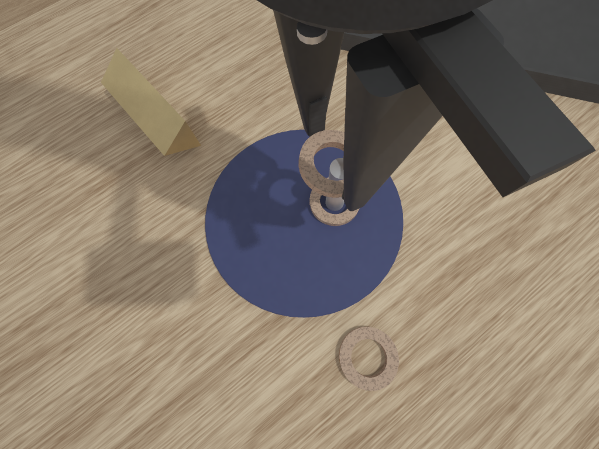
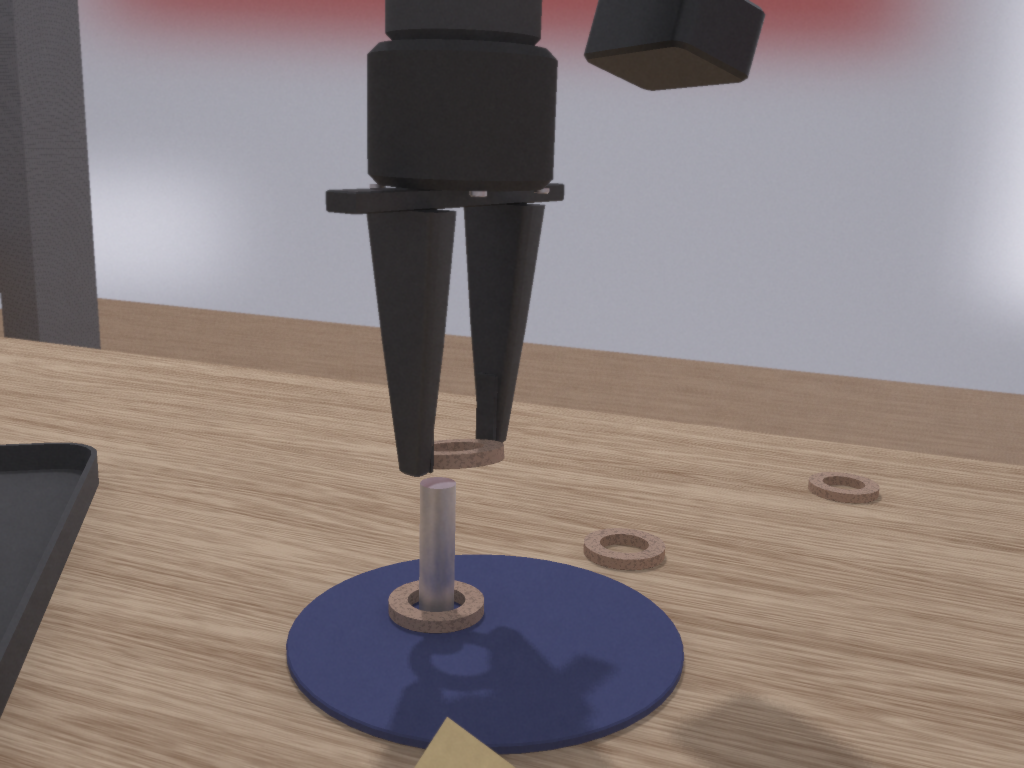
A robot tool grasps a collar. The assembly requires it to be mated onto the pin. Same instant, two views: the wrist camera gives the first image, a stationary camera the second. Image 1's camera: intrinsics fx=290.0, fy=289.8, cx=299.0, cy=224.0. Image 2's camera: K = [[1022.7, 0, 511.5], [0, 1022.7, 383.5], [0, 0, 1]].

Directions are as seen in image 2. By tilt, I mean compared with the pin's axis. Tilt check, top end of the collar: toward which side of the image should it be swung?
Right
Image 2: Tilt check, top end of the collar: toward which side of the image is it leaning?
Left
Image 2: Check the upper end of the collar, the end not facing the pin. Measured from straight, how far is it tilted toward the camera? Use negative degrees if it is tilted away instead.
-8°
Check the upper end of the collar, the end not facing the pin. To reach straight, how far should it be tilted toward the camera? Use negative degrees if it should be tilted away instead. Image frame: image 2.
8°
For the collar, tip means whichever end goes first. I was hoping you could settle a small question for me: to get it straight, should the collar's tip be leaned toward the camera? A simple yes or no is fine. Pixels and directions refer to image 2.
No
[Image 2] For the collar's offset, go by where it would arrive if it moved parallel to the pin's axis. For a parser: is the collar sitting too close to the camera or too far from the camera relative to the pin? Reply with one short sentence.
It is too close to the camera.
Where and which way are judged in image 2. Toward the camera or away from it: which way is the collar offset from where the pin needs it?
Toward
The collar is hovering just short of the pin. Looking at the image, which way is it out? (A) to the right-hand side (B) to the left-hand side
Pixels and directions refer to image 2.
A
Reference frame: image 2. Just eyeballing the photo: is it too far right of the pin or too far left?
It's too far right.
